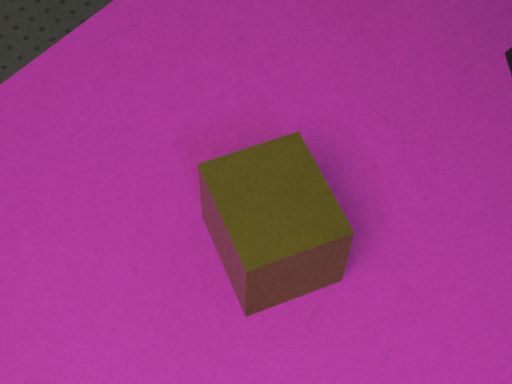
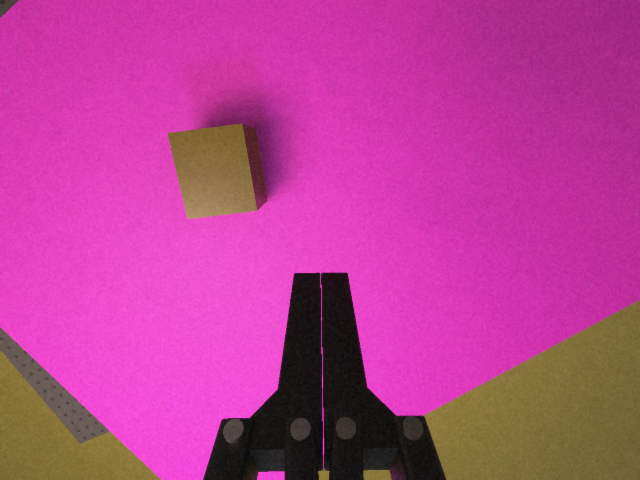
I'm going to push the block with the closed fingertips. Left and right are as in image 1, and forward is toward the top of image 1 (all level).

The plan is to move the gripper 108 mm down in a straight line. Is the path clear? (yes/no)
yes
